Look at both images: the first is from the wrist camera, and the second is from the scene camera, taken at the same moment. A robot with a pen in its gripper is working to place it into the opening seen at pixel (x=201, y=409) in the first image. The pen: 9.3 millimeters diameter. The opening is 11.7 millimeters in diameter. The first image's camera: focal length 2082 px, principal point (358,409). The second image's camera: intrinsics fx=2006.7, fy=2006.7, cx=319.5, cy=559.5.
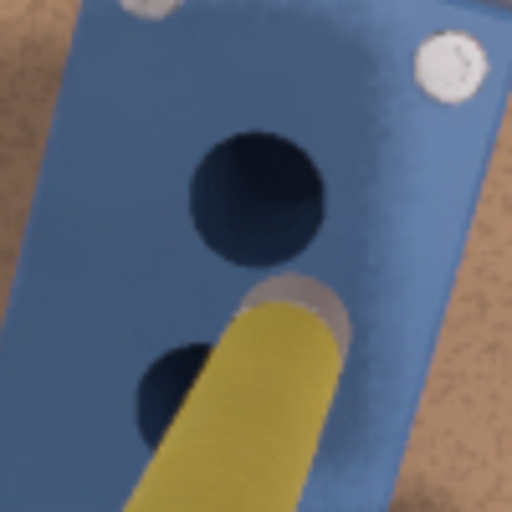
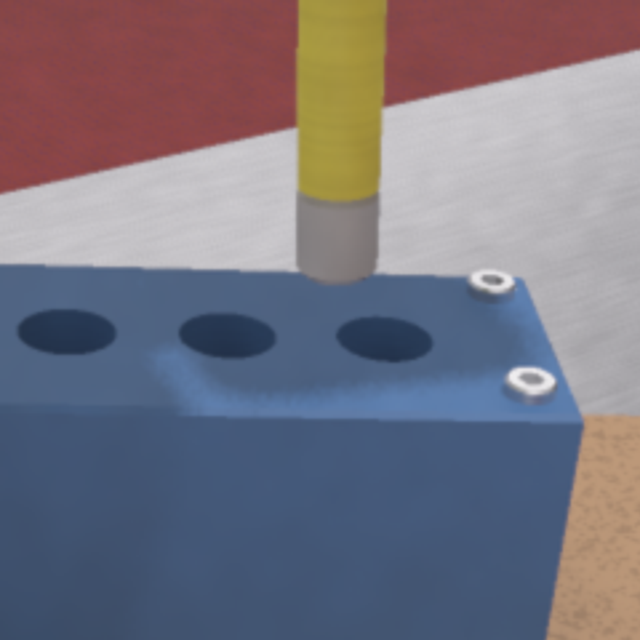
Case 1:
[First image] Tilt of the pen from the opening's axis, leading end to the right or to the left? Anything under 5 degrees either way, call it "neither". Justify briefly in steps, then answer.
Leading end at (293,328)
30 mm back along its center line: (246,436)
If it were straight, that would be at (266,414)
The difference has a component of 21.3 px to the left
At about 14.95 px/mm, that's 21.3 / 14.95 = 1.4 mm
Its back end leans asin(1.4 / 30) = 3° that way, so its leading end points to the right
Answer: neither

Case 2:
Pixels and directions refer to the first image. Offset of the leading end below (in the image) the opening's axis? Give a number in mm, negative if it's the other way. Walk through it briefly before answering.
Leading end at (293,328), opening at (201,409)
Gap along the axis ≈ 11.5 mm
Pushed straight in, it lands at (301,302)
Its miss has a component of 107.0 px toward the top of the picture
Scale that way ≈ 11.31 px/mm
Offset = 107.0 / 11.31 = 9.5 mm
Answer: -9.5

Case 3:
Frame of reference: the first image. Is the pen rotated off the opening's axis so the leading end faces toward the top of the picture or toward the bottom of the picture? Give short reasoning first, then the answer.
Leading end at (293,328)
30 mm back along its center line: (246,436)
If it were straight, that would be at (266,414)
The difference has a component of 22.5 px toward the bottom of the picture
At about 14.56 px/mm, that's 22.5 / 14.56 = 1.5 mm
Its back end leans asin(1.5 / 30) = 3° that way, so its leading end points toward the top of the picture
Answer: Up
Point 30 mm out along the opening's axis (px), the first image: (159,503)
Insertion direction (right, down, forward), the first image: [0.03, -0.23, 0.97]
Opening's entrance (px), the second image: (227,335)
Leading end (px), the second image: (336,272)
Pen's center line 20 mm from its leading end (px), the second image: (340,103)
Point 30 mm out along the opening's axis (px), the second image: (242,94)
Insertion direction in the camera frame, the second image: [-0.08, 0.83, 0.55]
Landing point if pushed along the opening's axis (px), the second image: (328,361)
